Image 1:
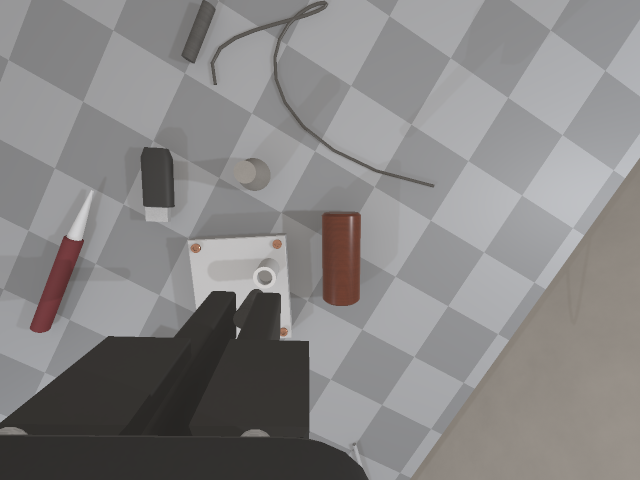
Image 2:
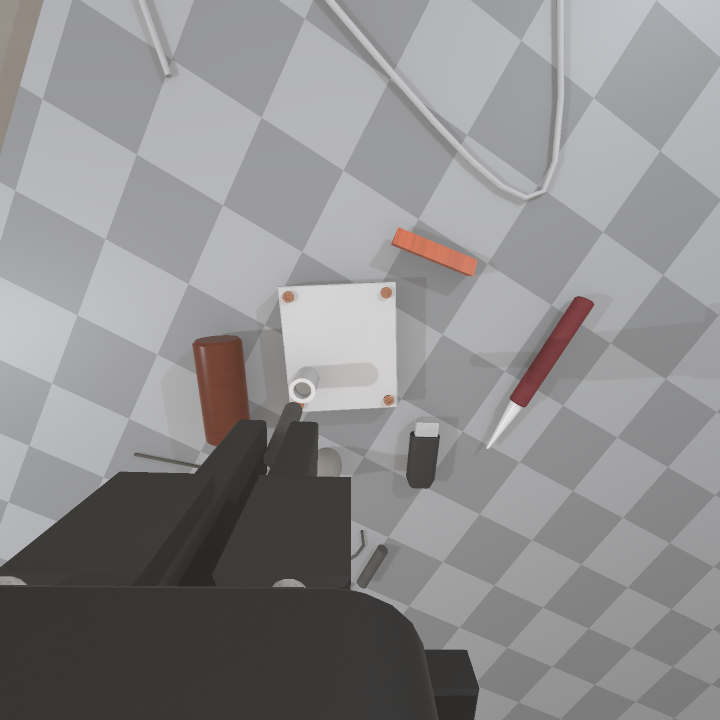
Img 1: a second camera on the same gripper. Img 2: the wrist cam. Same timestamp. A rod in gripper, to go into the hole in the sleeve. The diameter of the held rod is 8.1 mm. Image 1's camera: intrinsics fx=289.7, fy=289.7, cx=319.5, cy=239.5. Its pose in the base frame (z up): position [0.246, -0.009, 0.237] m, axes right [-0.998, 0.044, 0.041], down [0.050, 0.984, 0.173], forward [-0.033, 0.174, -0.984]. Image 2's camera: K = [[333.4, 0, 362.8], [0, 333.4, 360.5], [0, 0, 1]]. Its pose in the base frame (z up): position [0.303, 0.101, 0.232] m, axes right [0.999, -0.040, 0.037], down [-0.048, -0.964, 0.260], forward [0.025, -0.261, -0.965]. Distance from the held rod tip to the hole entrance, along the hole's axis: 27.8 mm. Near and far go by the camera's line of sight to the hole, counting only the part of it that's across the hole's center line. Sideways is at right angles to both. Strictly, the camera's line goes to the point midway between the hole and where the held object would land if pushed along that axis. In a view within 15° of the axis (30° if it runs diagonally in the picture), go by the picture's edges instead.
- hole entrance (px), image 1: (264, 277)
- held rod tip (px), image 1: (256, 296)
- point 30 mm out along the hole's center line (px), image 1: (255, 295)
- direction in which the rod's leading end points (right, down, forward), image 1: [-0.07, -0.07, 1.00]
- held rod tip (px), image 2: (293, 410)
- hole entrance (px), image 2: (302, 390)
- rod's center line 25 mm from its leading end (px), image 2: (280, 444)
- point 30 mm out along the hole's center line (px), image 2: (292, 415)
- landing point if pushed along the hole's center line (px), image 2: (302, 388)
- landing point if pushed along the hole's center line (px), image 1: (264, 279)
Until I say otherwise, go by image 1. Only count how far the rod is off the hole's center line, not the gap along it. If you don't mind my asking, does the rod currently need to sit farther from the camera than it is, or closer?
closer
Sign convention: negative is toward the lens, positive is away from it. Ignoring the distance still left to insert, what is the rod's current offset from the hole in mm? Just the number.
1.2
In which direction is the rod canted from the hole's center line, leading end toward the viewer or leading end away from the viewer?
away
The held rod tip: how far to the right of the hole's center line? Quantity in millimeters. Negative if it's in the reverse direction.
0.6
